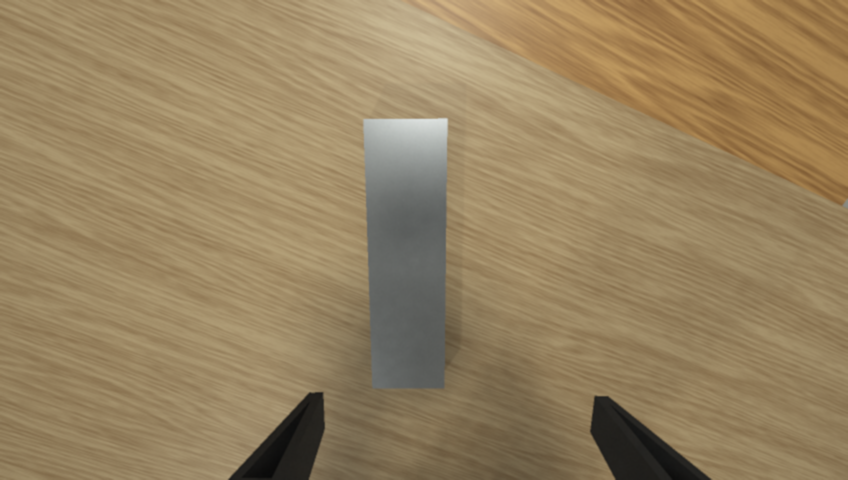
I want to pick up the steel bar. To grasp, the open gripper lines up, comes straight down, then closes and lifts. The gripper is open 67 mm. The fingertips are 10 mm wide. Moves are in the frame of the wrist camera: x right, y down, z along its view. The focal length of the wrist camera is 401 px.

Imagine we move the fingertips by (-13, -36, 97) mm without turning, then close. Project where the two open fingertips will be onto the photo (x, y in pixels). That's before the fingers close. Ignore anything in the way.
(346, 253) and (482, 255)

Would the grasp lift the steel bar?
Yes.
